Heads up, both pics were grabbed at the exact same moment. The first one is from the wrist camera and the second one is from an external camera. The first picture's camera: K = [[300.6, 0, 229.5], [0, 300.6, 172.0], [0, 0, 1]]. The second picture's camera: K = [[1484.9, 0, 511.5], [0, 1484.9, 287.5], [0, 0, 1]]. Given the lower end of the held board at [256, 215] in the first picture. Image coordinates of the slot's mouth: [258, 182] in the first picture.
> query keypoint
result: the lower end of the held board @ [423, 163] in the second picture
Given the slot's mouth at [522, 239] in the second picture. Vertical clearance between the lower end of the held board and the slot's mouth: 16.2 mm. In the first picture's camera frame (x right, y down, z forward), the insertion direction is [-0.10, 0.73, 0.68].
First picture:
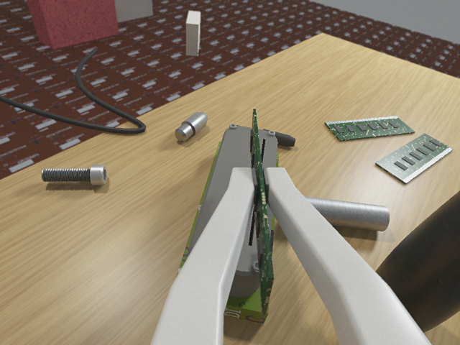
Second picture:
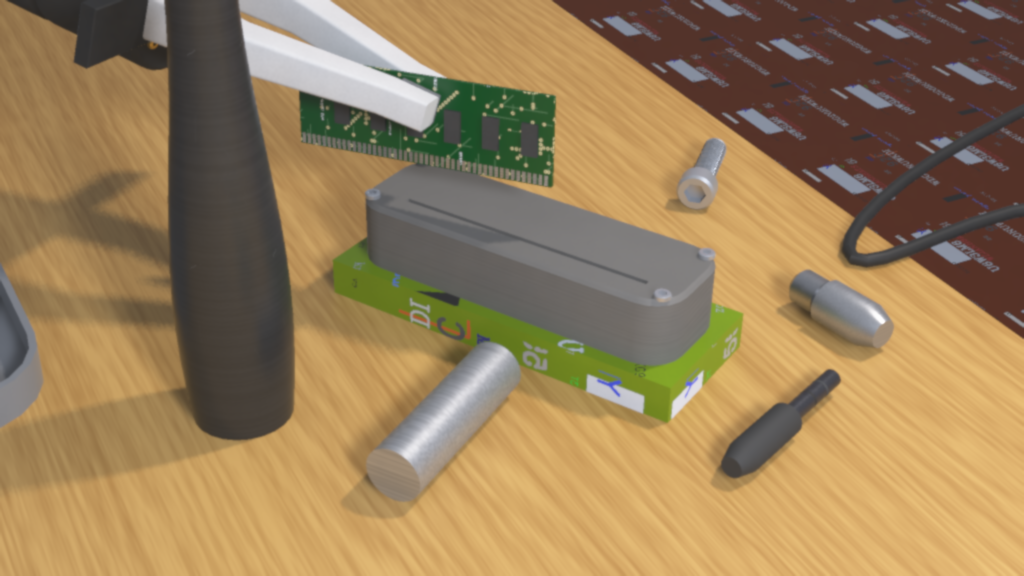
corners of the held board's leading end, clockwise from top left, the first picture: [250, 155], [253, 155], [265, 308], [261, 308]
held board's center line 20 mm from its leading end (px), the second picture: [422, 108]
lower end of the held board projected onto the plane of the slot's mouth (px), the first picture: [251, 234]
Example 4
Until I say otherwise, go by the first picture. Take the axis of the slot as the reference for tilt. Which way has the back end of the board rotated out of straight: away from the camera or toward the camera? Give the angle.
Toward the camera, 4°
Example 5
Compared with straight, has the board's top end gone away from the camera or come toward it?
Toward
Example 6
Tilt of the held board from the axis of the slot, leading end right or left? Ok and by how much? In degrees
5° right
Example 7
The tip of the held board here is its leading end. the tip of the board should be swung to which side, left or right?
left
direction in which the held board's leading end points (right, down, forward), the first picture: [0.00, 0.70, 0.71]
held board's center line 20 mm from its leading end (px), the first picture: [258, 189]
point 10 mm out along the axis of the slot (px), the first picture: [261, 171]
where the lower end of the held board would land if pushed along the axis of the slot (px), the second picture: [424, 205]
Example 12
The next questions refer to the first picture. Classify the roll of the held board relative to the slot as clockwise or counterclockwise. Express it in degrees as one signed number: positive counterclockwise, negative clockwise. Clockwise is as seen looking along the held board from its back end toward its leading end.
9
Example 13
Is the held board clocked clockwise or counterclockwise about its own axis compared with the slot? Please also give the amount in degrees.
9° counterclockwise
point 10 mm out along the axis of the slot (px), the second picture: [522, 213]
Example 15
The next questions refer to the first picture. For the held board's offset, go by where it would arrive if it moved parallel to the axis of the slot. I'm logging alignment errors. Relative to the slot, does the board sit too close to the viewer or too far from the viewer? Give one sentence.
It sits too close to the viewer.
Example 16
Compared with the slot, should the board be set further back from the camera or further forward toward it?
Further back
